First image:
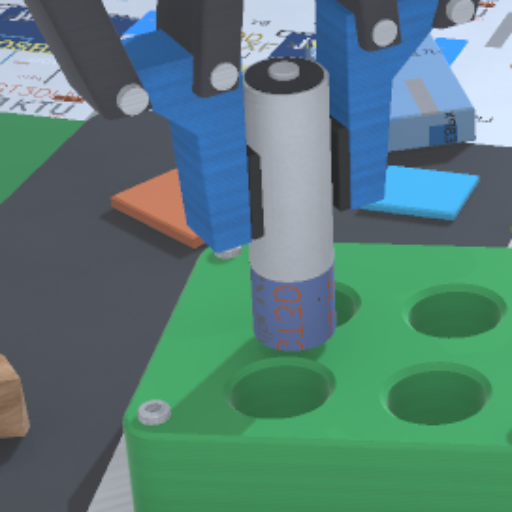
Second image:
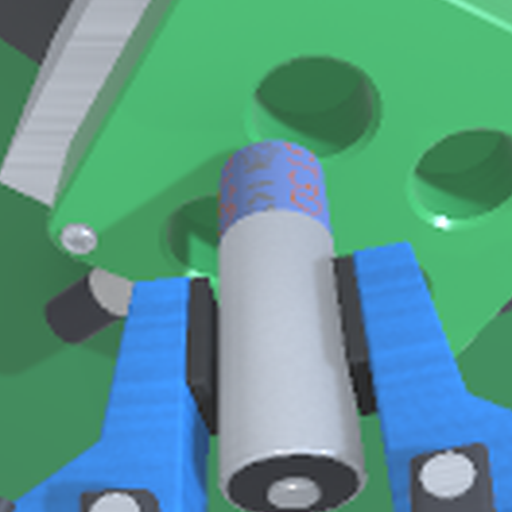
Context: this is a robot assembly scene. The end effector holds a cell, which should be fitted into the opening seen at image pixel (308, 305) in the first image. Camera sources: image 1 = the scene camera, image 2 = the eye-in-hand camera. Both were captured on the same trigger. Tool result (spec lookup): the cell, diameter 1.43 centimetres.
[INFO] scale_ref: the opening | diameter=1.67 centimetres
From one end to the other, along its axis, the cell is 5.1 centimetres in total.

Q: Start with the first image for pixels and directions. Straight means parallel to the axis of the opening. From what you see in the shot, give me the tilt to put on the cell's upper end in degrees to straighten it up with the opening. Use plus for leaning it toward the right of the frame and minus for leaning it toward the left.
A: -2°
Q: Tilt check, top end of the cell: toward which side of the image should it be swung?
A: Left
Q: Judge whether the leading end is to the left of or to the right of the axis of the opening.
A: Left
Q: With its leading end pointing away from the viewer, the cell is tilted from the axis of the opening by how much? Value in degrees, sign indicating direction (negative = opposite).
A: +3
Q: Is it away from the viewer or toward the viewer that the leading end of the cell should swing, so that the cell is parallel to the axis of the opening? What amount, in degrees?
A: 3° toward
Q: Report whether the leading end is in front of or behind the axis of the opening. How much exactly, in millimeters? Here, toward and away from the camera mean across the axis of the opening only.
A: 10.7 mm in front
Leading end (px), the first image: [294, 329]
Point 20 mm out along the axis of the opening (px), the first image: [301, 207]
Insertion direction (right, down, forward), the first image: [0.01, 0.90, 0.44]
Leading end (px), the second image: [271, 178]
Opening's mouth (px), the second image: [313, 114]
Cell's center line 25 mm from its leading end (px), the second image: [280, 310]
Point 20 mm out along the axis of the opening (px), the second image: [324, 205]
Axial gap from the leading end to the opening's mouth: 1.8 mm
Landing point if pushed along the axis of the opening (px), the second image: [271, 170]
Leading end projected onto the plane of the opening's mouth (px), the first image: [295, 338]
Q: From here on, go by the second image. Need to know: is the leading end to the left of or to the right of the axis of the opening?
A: Left
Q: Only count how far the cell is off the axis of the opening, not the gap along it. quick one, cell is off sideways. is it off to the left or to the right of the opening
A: to the left
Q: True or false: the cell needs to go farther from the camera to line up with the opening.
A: False
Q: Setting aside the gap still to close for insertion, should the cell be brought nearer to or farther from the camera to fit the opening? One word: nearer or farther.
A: nearer
